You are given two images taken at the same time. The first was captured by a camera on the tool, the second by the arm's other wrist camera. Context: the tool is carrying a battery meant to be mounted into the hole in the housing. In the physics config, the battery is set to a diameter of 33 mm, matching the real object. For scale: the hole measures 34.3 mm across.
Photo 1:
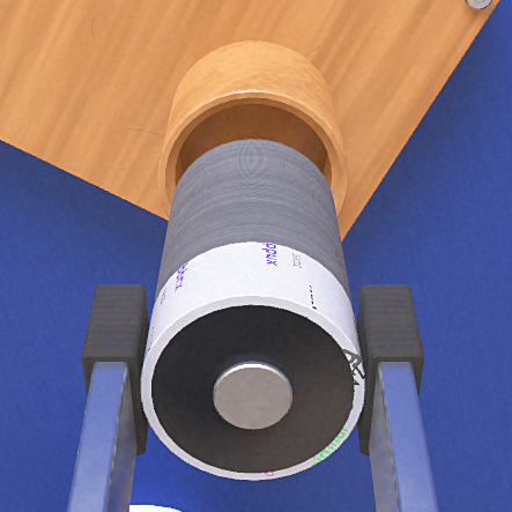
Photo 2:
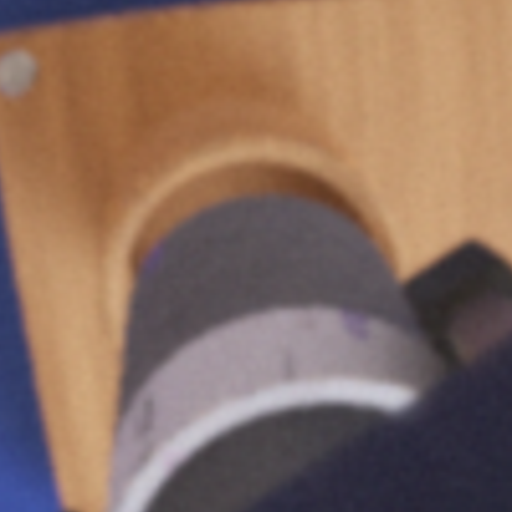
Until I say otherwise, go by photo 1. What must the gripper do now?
It's lined up and straight, so slide it straight in.
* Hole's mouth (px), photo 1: (253, 182)
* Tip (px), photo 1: (253, 215)
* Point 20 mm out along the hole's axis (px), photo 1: (253, 222)
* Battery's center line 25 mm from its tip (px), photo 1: (252, 274)
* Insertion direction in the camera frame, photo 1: [0.00, -0.44, 0.90]
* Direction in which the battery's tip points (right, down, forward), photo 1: [0.00, -0.44, 0.90]
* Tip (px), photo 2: (264, 327)
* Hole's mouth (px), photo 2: (255, 289)
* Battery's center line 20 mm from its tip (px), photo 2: (278, 388)
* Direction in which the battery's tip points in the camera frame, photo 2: [-0.10, -0.45, 0.88]
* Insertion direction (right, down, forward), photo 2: [-0.10, -0.45, 0.88]
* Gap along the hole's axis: 17 mm
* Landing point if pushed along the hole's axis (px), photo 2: (255, 288)
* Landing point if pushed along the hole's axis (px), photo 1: (253, 182)
